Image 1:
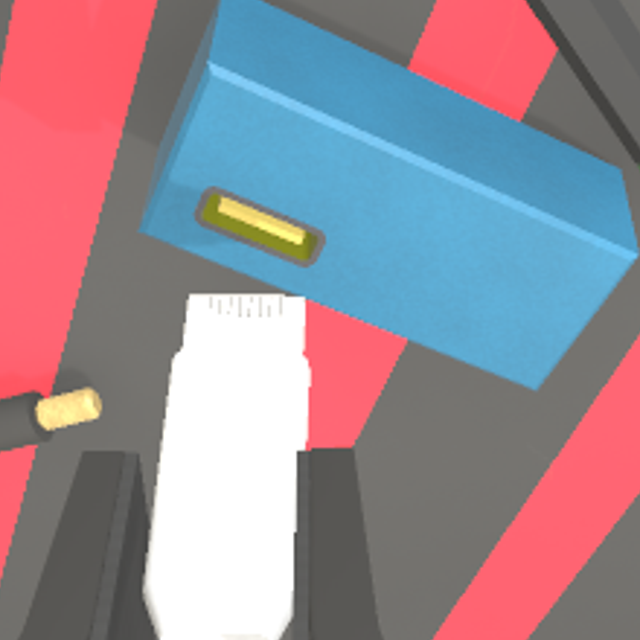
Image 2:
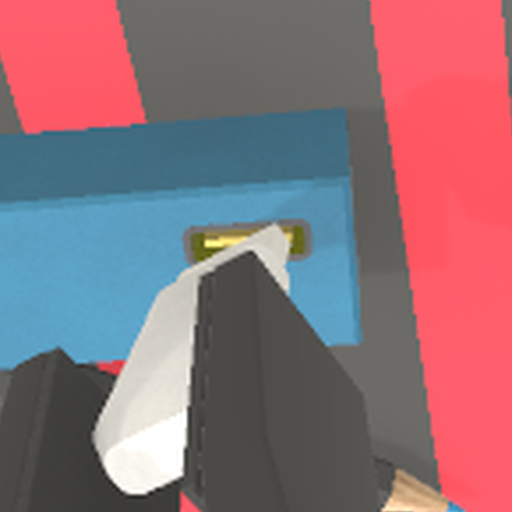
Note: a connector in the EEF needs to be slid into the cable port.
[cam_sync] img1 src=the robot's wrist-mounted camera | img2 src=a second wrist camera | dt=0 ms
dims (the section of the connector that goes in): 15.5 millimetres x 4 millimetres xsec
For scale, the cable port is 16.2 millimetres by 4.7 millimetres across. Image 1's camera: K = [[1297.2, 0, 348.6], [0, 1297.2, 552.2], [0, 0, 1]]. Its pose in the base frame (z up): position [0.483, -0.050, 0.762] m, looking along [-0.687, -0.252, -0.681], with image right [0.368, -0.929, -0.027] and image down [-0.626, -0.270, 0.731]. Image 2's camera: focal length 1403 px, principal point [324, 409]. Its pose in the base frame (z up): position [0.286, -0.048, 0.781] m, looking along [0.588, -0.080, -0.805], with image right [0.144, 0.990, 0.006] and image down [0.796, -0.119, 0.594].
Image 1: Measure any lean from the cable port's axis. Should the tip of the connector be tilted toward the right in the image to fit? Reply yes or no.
yes
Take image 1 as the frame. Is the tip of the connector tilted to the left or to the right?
The tip is tilted to the left.
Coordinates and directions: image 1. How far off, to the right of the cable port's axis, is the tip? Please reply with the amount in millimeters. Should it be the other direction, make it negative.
-0.4
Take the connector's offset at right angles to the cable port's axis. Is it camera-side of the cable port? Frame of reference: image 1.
No.
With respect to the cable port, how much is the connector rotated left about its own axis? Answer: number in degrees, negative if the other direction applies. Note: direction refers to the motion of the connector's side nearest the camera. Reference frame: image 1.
+26
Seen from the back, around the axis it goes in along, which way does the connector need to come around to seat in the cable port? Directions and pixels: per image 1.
Clockwise
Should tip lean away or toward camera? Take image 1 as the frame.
away
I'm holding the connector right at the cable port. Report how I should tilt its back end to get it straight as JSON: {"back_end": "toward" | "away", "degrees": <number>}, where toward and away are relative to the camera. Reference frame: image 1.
{"back_end": "toward", "degrees": 10}
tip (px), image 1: [247, 304]
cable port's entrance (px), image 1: [260, 227]
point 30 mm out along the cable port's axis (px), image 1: [242, 364]
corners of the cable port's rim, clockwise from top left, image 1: [211, 191], [320, 237], [307, 262], [199, 218]
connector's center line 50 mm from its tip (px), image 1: [217, 627]
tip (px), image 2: [234, 260]
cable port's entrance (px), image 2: [247, 243]
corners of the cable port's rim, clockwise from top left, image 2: [188, 233], [303, 224], [306, 253], [193, 262]
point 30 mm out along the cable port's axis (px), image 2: [238, 363]
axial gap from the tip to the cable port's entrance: 12.0 mm
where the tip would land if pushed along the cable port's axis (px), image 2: [238, 217]
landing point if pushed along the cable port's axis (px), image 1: [254, 253]
